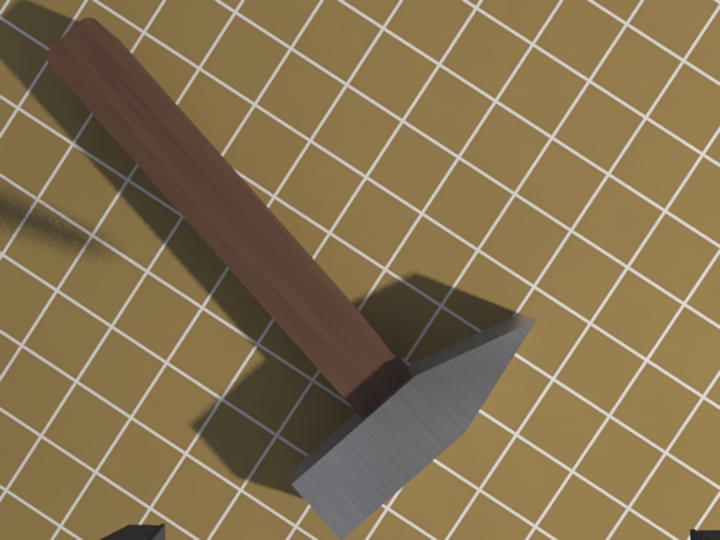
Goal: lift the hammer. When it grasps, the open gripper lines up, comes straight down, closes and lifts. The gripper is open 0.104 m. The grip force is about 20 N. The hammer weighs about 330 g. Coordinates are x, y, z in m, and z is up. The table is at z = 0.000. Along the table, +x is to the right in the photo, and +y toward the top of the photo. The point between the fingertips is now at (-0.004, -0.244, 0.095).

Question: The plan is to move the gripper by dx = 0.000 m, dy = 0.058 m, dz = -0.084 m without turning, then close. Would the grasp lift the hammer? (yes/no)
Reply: no
